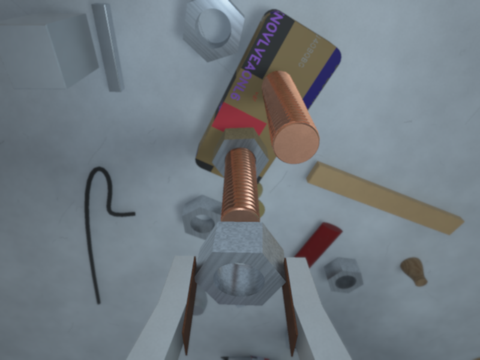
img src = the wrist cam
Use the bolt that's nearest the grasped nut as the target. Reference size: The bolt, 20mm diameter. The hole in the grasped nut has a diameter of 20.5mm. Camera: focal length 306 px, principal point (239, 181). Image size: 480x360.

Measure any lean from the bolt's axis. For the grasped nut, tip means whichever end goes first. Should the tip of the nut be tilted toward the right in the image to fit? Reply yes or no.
no
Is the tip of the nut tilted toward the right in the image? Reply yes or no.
yes
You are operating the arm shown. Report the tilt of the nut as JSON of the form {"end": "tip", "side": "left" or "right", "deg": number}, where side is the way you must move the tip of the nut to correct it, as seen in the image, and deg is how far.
{"end": "tip", "side": "left", "deg": 4}
